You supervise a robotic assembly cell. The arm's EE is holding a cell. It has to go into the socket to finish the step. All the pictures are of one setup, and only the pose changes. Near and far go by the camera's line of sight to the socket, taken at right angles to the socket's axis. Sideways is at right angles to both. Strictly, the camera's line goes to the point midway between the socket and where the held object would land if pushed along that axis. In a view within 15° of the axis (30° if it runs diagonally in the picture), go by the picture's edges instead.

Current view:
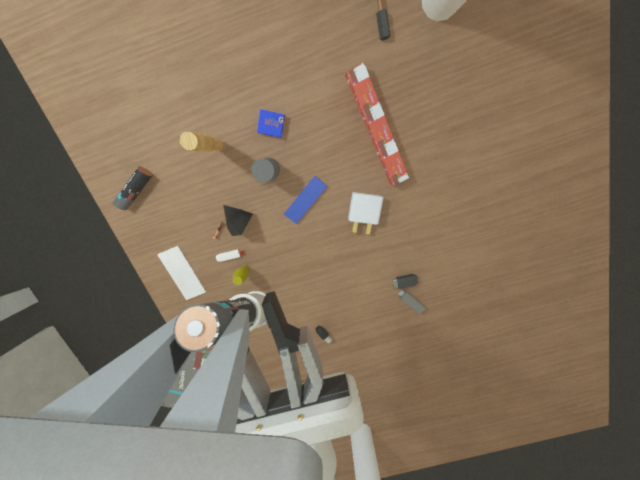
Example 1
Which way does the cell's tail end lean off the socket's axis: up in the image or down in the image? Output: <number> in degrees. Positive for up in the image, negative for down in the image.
0.0

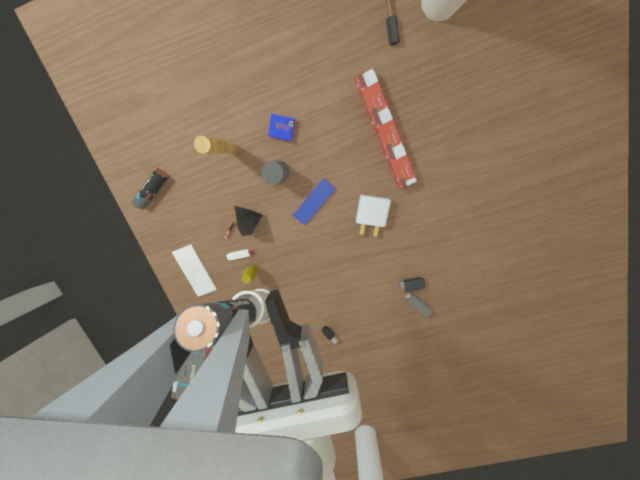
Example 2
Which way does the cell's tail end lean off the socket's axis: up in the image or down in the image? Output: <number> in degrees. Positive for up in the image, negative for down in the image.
-1.0

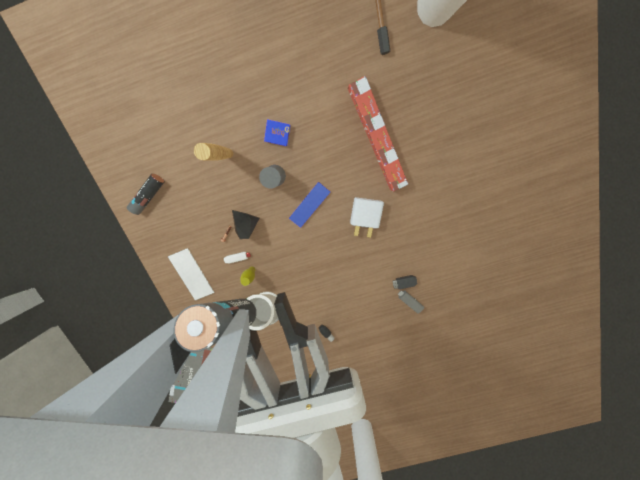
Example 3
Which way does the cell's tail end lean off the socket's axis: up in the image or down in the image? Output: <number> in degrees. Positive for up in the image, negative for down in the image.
0.0

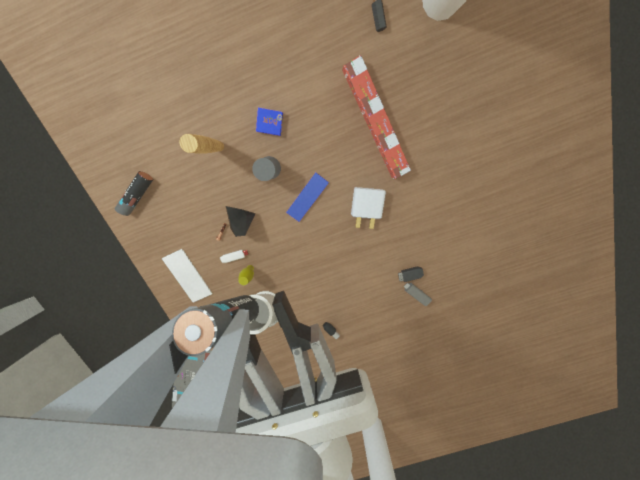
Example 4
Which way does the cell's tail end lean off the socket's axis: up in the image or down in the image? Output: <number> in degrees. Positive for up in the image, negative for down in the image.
-2.0

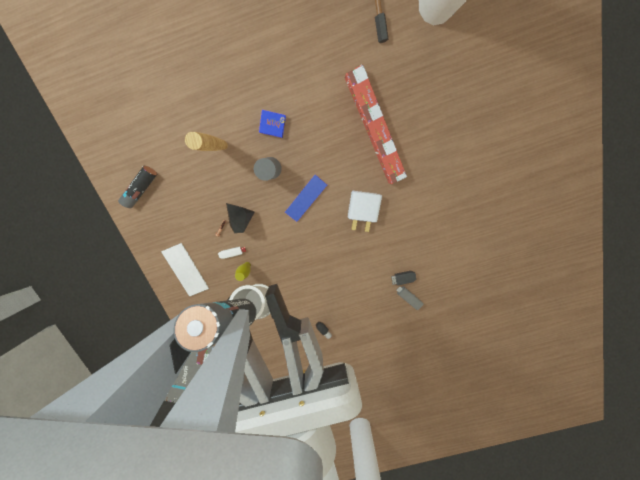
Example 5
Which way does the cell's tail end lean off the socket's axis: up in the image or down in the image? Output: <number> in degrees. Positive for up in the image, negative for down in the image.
0.0

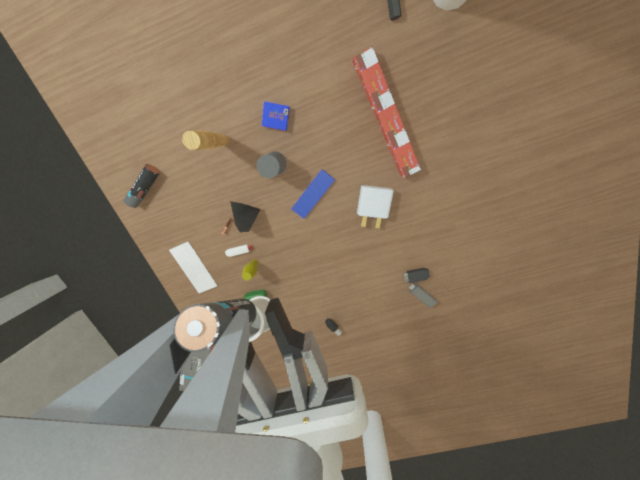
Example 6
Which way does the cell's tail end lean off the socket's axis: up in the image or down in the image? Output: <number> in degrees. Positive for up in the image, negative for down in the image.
1.9

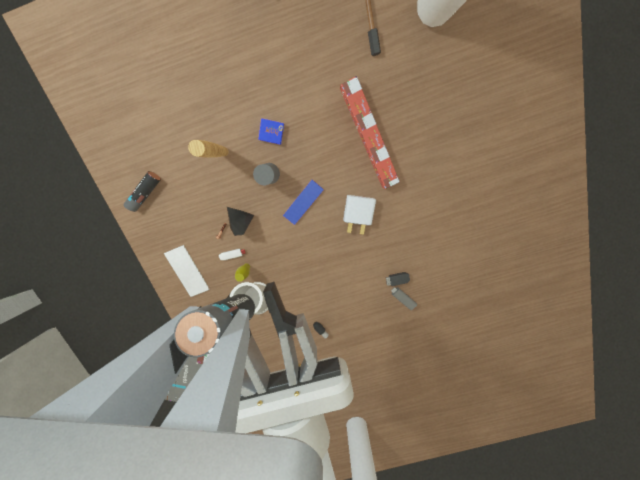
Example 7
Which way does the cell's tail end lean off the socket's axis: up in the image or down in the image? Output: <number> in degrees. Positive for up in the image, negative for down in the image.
-5.9

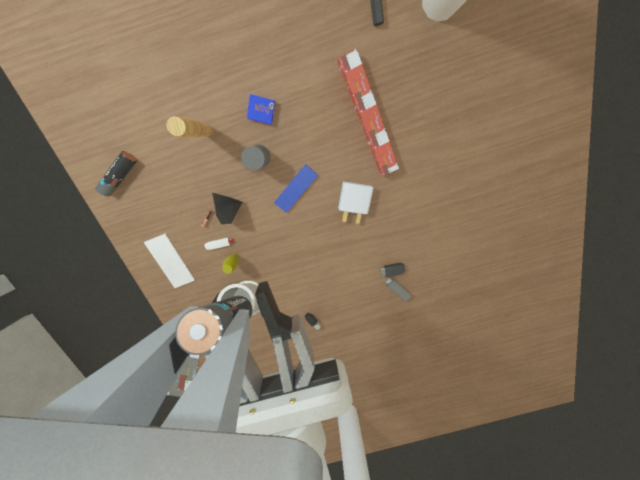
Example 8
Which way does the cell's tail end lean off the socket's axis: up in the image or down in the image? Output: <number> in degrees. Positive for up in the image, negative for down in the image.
-0.4
